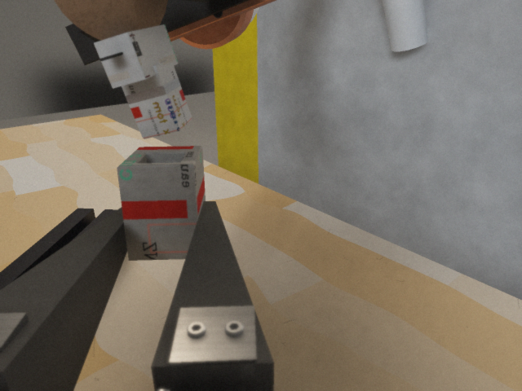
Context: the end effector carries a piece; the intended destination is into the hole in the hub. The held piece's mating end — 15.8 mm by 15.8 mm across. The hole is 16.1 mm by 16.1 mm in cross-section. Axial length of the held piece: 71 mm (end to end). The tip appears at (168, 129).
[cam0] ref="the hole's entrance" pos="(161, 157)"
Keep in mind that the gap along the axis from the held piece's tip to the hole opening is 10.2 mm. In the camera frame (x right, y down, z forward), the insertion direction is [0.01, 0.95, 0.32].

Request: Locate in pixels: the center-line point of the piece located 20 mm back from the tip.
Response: (150, 79)

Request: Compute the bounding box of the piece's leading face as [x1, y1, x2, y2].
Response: [144, 119, 191, 139]

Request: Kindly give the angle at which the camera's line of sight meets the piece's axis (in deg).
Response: 79°

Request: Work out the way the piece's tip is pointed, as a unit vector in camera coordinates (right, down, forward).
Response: [0.27, 0.88, 0.39]

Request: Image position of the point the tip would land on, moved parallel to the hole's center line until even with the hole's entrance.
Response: (170, 153)

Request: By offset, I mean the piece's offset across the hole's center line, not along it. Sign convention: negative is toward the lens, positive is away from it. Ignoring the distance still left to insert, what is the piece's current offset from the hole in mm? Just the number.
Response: 5

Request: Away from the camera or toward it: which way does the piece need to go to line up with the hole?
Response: toward

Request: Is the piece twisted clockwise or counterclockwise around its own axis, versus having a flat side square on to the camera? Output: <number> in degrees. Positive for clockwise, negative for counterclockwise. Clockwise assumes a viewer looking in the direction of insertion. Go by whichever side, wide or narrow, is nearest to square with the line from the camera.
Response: 26

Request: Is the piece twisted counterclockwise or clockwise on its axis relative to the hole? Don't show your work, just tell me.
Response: Clockwise

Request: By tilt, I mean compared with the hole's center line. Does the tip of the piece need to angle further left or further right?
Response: Further left

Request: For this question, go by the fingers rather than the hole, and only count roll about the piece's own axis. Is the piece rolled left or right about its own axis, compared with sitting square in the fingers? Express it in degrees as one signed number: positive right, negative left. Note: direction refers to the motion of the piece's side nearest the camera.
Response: -3
